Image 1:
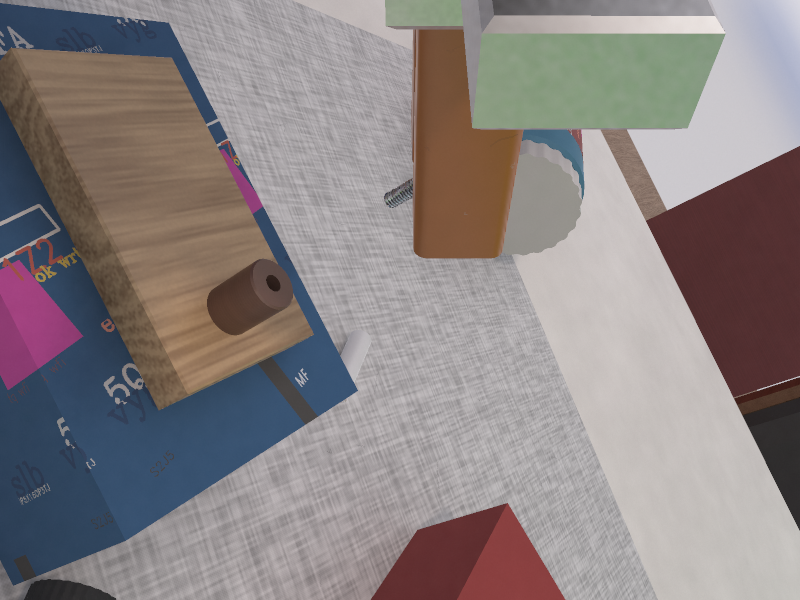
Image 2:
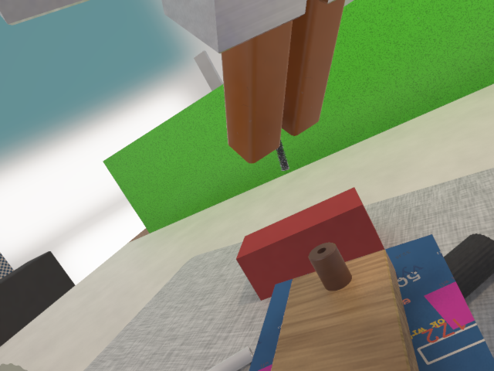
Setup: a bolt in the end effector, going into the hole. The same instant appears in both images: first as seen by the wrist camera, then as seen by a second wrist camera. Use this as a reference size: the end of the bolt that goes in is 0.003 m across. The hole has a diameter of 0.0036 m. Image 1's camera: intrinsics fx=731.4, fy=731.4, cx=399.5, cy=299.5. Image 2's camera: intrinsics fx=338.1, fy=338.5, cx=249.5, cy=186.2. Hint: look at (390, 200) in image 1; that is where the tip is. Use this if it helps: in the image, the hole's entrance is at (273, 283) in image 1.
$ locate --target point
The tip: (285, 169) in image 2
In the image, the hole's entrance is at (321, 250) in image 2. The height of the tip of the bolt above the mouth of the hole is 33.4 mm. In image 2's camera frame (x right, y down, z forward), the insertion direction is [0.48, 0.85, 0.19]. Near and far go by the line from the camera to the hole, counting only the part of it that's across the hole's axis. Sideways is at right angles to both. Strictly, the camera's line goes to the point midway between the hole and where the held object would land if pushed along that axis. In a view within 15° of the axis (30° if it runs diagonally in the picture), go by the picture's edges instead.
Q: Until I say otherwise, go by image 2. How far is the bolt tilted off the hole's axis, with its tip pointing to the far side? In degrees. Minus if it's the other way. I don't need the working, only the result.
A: -1
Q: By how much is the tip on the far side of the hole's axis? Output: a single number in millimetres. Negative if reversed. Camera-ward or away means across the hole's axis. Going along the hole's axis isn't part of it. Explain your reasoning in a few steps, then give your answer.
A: Image 2: tip at (285, 169), hole at (321, 250)
Image 1: tip at (390, 200), hole at (273, 283)
Let g be the gap along the axis, d the offset away from image 2's camera, and s the offset to the right in image 2
s ≈ 2.3 mm
In image 2 it looks 29.2 mm out along the axis: 0.9 g + 0.44 d = 29.2
In image 1 it looks -1.5 mm across the axis (down is positive): 0.99 d + 0.15 s = -1.5
Solving: g = 33.4 mm, d = -1.9 mm
=> -1.9
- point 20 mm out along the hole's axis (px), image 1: (345, 238)
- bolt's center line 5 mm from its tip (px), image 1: (410, 189)
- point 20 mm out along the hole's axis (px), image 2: (296, 204)
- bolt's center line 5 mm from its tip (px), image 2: (281, 155)
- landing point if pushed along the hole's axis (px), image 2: (328, 249)
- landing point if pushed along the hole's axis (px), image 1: (261, 281)
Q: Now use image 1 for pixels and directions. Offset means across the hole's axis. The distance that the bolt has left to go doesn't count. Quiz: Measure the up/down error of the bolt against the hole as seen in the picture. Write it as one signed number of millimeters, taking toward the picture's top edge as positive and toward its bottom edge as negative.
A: +1.5 mm
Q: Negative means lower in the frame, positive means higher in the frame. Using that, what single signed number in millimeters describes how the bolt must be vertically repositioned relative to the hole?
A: -1.5 mm
